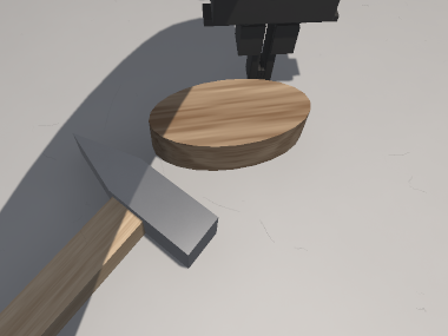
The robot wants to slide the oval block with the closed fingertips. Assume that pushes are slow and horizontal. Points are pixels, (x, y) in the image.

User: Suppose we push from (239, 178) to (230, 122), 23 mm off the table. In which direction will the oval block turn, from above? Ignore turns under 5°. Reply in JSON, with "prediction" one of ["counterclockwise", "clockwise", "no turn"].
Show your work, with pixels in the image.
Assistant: In the image, it goes mostly up.
The center of mass is at (228, 124). Projected to the push's height, it's at (229, 120).
The push's line passes through the center of mass.
Pushing up, through the center of mass, slides it with almost no turn.
Answer: {"prediction": "no turn"}
